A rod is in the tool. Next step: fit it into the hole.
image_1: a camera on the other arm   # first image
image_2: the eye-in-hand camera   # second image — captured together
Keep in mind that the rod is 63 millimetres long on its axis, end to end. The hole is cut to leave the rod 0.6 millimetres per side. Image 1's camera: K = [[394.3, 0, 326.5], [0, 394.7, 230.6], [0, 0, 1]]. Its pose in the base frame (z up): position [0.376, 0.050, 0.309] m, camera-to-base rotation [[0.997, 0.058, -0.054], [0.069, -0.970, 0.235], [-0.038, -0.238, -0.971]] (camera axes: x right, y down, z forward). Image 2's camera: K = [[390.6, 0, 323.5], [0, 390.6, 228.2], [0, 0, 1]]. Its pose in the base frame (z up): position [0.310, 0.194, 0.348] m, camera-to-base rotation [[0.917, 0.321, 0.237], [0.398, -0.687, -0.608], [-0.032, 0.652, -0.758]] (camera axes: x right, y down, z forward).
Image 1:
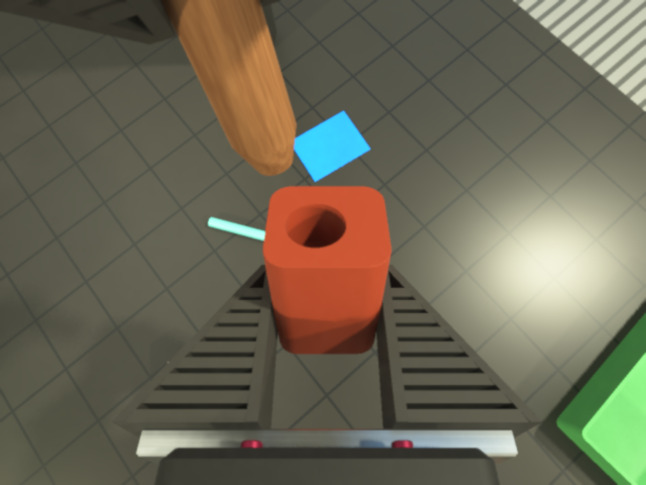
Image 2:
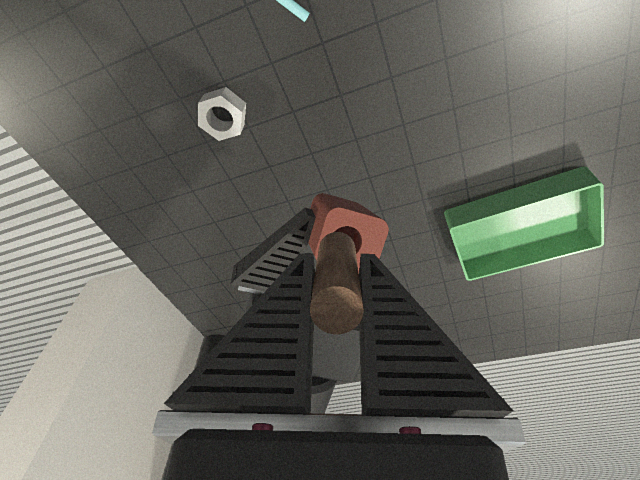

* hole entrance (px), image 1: [315, 224]
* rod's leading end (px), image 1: [274, 161]
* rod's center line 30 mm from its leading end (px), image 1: [227, 39]
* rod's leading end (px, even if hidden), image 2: [337, 242]
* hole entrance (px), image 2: [345, 242]
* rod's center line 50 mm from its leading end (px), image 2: [336, 291]
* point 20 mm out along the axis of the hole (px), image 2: [355, 254]
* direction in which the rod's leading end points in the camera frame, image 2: [0.03, -0.28, 0.96]
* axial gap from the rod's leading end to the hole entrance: 18.8 mm
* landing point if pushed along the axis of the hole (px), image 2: [329, 232]
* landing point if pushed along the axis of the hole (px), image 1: [281, 217]
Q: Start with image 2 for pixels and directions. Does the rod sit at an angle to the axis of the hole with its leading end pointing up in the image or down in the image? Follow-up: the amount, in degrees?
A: up, 2 degrees
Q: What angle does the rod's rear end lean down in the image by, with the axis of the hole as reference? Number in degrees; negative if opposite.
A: +2
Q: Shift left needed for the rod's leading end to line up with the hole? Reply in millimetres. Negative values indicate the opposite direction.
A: -8.4
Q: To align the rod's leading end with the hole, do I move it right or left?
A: right
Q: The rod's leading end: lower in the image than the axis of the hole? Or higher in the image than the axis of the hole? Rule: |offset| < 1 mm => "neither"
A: higher
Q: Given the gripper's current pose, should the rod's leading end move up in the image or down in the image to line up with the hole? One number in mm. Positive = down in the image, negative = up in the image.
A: +5.5
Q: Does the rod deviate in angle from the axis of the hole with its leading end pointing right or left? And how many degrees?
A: right, 11 degrees
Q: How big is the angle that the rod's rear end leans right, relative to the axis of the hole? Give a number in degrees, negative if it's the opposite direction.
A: -11
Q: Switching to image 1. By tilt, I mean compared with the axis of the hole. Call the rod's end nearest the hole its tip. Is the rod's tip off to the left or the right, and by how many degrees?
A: The right, 11°
